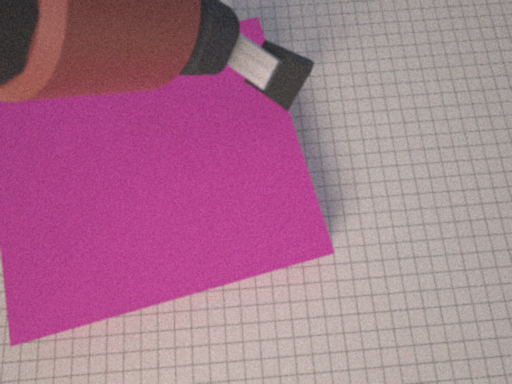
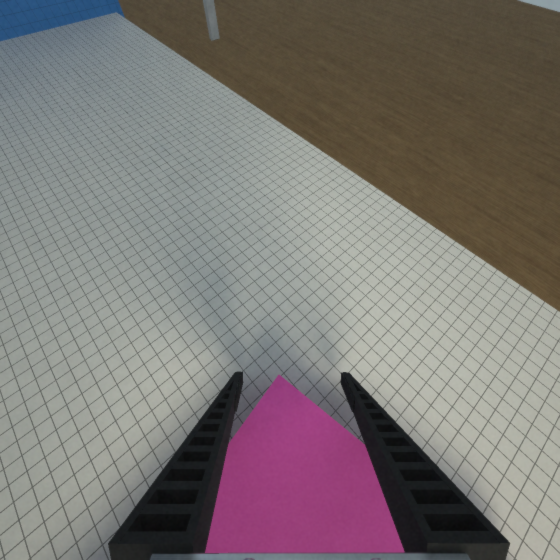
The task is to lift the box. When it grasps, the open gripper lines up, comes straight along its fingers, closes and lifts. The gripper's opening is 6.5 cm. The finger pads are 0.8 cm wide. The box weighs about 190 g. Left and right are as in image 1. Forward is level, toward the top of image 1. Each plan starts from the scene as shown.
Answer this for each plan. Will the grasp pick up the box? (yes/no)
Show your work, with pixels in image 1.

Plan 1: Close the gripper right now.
Open fingertips: (231, 15) and (305, 63)
Their height above the table: 1.2 cm
Way in: clear.
The fingers overlap it by 2.2 cm from their tips.
They meet a corner or a slope.
That's too steep for friction to hold.
Answer: no

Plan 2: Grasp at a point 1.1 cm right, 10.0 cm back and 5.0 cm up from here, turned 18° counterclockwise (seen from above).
Open fingertips: (231, 128) and (361, 171)
Their height above the table: 6.2 cm
Way in: clear.
Between the pads: nothing. They close 4.3 cm short of it.
Answer: no
